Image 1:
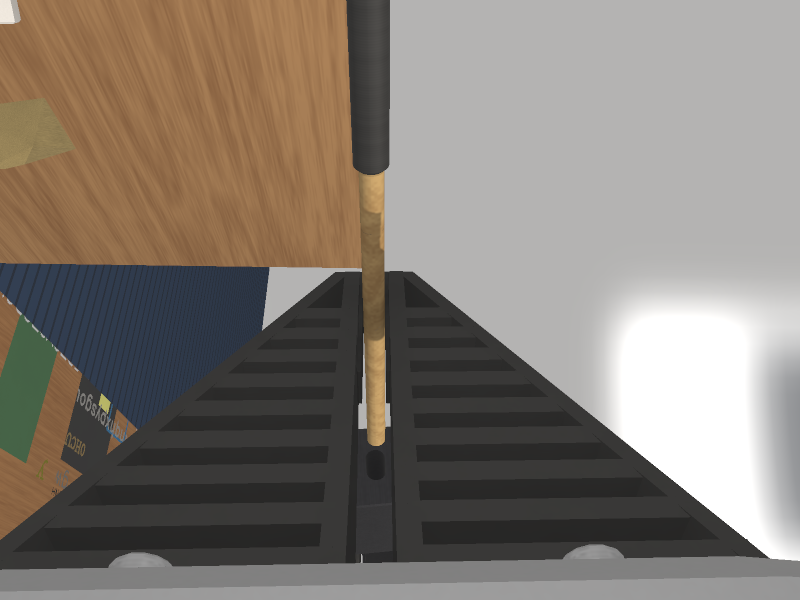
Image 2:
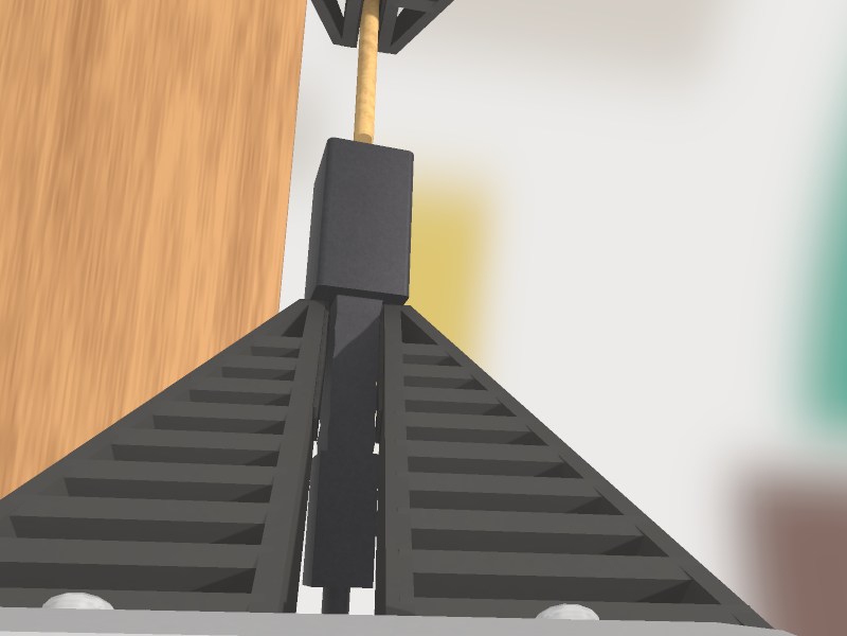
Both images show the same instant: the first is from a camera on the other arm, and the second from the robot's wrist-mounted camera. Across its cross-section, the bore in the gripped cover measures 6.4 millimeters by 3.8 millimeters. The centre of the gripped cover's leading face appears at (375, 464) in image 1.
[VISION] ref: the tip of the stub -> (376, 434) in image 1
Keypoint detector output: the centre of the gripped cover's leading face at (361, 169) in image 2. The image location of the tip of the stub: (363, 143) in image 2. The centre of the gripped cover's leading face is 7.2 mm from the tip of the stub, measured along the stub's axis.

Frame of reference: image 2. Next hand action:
Tilt the gripped cover's back end 8° closer to the camera, pivoting on its leading end. Twist it 6° counterclockwise, as seen from its back end. Move the gripped cover 2.0 mm farther from the camera. Then guide it straight on.
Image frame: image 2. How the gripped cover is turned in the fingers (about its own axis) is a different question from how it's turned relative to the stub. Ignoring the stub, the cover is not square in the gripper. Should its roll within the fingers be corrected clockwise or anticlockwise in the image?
Anticlockwise
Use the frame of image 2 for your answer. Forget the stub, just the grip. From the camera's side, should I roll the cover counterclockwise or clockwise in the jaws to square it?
counterclockwise
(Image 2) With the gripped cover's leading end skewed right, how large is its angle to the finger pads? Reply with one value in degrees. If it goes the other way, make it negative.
0
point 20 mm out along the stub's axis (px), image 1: (377, 491)
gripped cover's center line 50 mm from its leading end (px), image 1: (378, 554)
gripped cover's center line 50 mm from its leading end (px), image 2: (343, 470)
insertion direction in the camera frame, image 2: [0.00, -0.89, 0.45]
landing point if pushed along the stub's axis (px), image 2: (363, 135)
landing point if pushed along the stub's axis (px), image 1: (375, 442)
